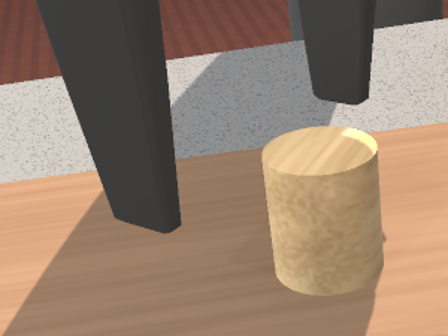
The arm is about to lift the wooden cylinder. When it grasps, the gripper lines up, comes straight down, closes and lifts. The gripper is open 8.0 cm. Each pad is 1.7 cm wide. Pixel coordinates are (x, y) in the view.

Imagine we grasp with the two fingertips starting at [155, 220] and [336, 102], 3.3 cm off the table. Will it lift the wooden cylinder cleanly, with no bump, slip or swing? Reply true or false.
false
